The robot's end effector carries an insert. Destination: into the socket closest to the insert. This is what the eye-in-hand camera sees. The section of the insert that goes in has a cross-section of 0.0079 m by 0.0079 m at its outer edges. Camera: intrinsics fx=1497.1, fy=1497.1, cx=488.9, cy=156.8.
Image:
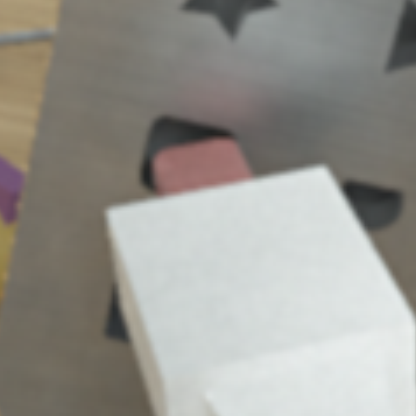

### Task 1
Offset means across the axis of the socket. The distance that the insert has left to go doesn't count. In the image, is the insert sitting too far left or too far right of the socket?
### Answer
Right
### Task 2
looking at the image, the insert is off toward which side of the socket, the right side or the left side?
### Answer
the right side
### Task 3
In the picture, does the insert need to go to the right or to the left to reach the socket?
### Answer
It needs to go to the left.
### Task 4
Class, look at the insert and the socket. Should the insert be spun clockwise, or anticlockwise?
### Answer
clockwise
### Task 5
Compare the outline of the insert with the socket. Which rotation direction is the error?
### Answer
Counterclockwise
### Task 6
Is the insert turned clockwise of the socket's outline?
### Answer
No.
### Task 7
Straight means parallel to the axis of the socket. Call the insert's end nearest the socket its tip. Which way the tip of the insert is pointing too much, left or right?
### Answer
It points too much to the left.
